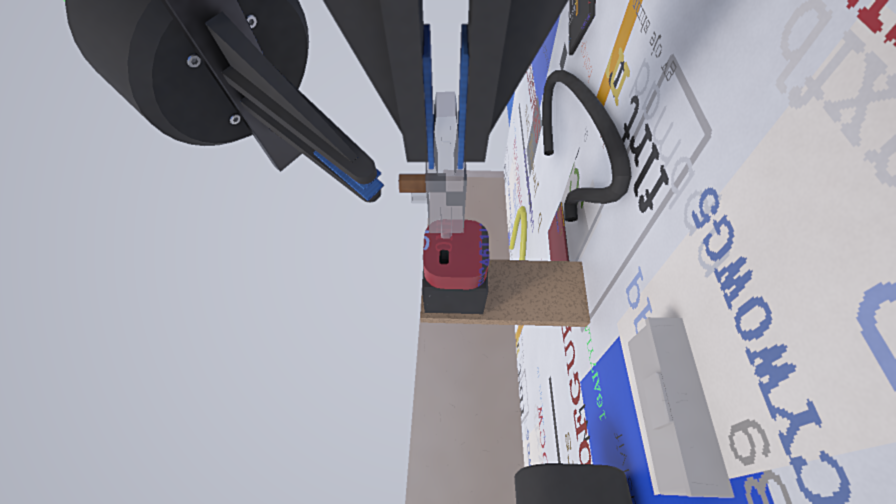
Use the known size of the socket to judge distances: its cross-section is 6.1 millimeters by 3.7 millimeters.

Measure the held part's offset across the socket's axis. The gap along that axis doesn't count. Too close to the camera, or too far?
Too close.
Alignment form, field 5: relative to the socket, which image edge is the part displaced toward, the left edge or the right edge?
Right edge
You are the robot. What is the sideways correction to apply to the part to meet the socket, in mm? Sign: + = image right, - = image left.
-0.7 mm
